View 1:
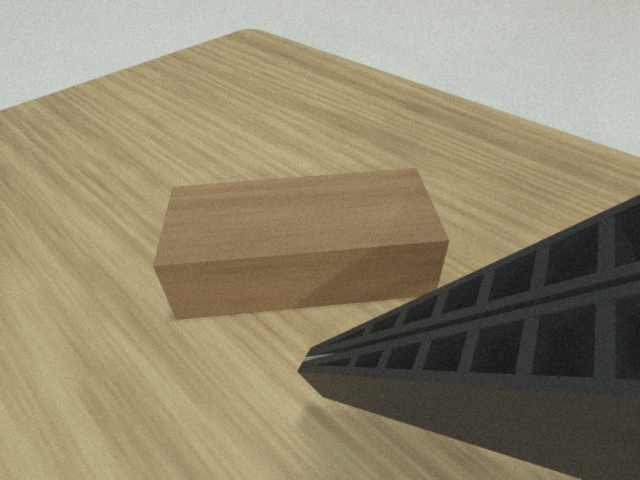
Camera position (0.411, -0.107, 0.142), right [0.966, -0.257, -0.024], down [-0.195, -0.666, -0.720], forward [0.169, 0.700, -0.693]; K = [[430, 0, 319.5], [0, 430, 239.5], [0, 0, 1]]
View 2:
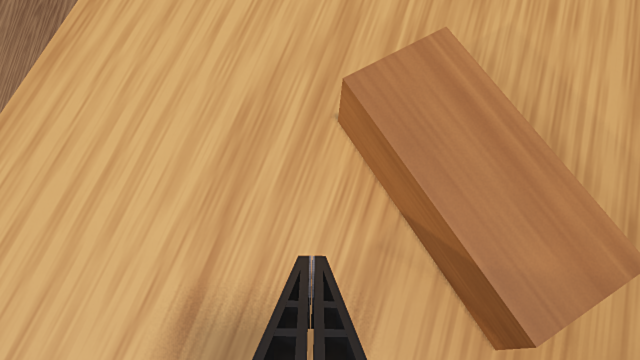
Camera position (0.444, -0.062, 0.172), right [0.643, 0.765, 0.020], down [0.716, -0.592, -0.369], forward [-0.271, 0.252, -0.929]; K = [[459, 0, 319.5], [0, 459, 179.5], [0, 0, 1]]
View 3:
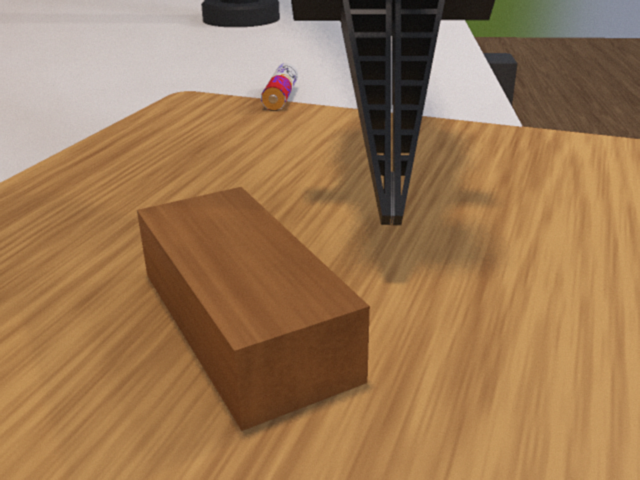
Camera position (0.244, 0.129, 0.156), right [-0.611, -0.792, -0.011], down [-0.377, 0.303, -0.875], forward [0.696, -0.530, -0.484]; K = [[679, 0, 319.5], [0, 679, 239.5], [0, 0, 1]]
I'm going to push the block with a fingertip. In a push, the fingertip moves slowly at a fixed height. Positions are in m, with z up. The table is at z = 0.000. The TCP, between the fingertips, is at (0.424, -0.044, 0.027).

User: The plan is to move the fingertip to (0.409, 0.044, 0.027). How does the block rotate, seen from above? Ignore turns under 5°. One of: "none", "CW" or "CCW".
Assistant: CW

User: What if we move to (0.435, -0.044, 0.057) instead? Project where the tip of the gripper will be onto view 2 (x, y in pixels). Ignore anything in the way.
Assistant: (341, 283)

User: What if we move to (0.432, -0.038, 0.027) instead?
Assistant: (345, 276)
